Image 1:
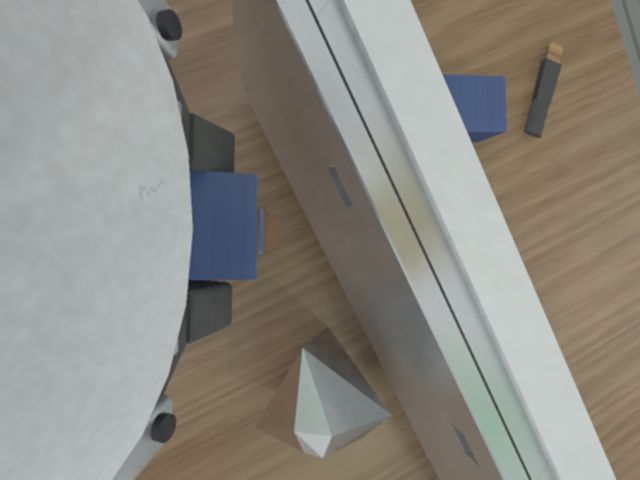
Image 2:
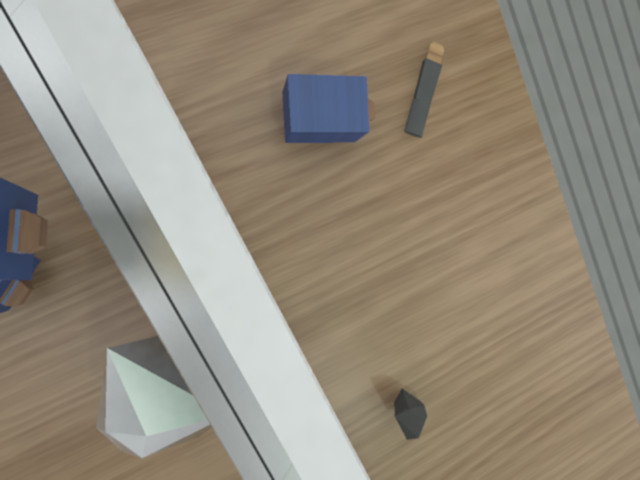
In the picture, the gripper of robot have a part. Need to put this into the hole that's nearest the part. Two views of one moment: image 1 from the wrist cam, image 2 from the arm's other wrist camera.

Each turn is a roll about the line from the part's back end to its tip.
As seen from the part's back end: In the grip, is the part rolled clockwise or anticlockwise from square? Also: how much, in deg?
anticlockwise, 8°
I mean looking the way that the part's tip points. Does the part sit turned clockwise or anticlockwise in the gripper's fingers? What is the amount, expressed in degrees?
anticlockwise, 8°
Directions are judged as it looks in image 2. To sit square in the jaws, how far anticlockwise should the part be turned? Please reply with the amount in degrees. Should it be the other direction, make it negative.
8
